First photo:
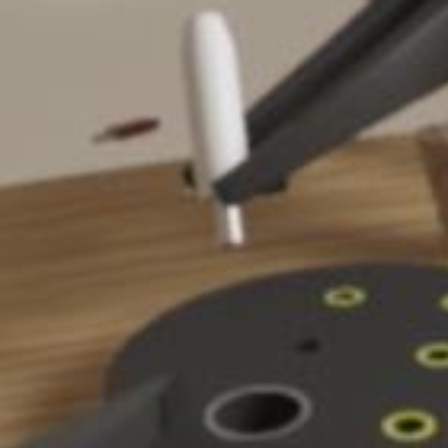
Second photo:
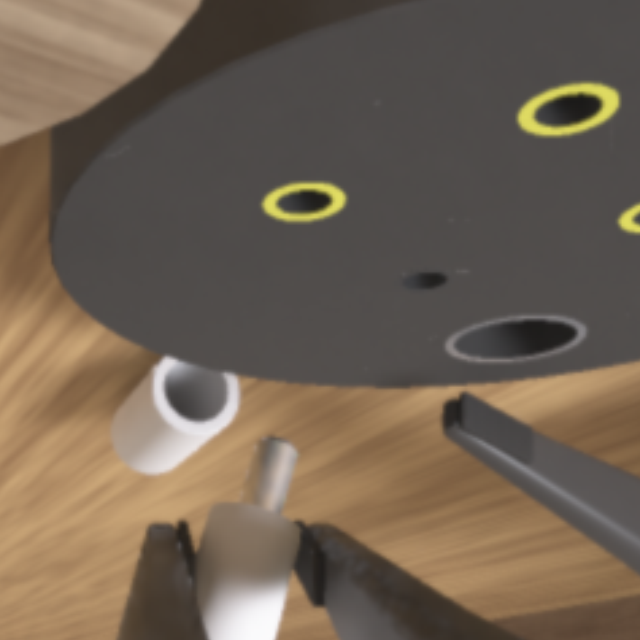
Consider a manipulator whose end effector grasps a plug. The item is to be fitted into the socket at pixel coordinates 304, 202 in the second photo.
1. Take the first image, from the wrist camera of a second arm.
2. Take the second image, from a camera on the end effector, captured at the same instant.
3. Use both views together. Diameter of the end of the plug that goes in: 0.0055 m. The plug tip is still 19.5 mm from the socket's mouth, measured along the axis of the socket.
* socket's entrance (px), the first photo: (344, 296)
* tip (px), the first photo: (232, 246)
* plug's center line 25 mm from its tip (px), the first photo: (216, 134)
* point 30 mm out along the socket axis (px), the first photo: (336, 176)
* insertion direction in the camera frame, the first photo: [0.06, 0.92, 0.39]
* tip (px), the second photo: (278, 443)
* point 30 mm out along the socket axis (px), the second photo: (316, 471)
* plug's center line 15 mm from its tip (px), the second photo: (247, 551)
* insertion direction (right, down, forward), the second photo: [0.00, -0.97, 0.25]
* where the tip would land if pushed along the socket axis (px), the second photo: (273, 300)
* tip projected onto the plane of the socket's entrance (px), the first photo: (241, 328)

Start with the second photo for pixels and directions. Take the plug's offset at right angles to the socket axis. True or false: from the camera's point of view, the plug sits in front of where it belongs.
False

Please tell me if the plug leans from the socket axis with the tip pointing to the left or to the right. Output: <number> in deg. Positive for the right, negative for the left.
16.4

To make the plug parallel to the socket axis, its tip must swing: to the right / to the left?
left

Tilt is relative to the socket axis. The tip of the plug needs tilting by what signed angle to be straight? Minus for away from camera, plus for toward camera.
+8.9°

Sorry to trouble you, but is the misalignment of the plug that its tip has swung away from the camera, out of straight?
Yes

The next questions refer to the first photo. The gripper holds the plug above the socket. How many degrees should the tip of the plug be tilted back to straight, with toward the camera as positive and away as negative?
-18.4°

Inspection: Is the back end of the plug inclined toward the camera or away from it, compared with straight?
The back end is inclined 18.4° away from the camera.

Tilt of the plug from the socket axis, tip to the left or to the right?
right

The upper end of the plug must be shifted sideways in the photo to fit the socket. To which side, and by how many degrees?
Right, 2.9°
